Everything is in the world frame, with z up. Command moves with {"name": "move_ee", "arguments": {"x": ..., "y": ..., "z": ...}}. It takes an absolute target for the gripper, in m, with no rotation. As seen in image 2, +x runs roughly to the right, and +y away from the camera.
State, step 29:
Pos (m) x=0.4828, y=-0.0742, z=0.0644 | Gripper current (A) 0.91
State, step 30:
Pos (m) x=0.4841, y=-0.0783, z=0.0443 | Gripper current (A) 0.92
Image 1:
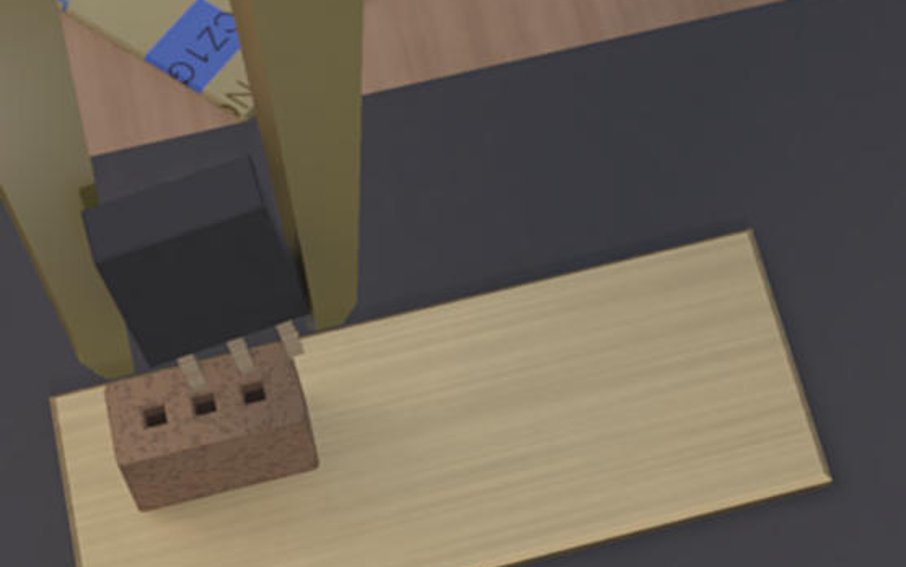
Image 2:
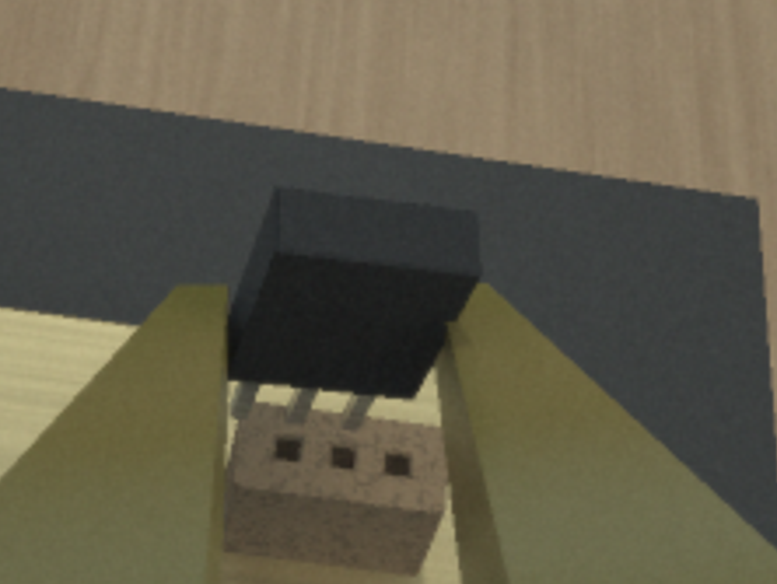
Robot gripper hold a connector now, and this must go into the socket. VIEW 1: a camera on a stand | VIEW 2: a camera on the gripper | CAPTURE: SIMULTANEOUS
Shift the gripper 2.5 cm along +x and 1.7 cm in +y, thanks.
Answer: {"name": "move_ee", "arguments": {"x": 0.5091, "y": -0.0613, "z": 0.0443}}
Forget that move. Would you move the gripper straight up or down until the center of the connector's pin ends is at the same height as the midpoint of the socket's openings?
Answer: {"name": "move_ee", "arguments": {"x": 0.4841, "y": -0.0783, "z": 0.0388}}
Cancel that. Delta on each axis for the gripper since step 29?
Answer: x=0.0013, y=-0.0041, z=-0.0201
